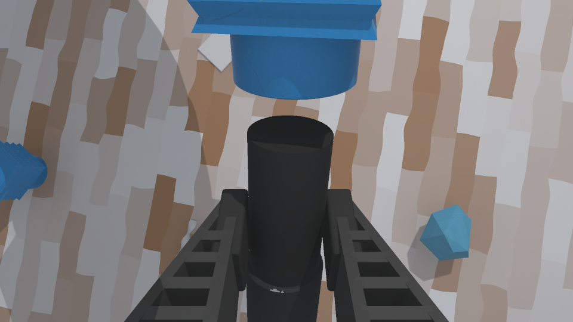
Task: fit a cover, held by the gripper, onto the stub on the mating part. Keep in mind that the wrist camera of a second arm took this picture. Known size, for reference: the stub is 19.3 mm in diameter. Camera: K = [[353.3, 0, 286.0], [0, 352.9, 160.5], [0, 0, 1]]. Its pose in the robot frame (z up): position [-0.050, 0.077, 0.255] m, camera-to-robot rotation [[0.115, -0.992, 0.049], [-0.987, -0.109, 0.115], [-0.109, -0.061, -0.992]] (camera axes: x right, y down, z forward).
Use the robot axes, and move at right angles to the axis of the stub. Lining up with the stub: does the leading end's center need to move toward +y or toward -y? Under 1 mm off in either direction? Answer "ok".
ok
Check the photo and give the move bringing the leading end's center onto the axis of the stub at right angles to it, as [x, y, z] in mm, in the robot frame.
[-2.8, -0.2, 4.3]
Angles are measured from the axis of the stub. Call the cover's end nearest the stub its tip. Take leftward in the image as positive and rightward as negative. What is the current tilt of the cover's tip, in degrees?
-2.2°
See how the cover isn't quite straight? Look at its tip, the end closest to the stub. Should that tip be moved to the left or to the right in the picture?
Left
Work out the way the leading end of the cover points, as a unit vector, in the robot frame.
[-0.83, -0.04, -0.56]
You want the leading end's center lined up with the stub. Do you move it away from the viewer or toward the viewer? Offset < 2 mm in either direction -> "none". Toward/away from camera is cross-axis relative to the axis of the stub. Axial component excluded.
Toward
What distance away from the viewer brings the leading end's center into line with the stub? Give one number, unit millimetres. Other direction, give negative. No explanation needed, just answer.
-5.1
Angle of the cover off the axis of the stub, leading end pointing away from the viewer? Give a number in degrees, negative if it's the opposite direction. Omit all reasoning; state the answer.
0.3
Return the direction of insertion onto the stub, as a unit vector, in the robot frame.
[-0.84, 0.00, -0.55]
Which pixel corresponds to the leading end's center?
(294, 78)
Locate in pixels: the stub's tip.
(290, 132)
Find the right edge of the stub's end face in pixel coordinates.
(333, 134)
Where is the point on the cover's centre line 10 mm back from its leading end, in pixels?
(295, 30)
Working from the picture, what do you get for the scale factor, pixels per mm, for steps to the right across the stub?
4.5
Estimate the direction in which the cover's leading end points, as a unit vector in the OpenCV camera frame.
[0.00, 0.86, 0.51]
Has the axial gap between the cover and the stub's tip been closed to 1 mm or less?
No
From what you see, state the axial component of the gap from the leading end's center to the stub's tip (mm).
10.7
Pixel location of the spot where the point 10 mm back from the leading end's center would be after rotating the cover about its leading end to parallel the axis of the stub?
(297, 30)
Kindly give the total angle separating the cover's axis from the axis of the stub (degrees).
2.2
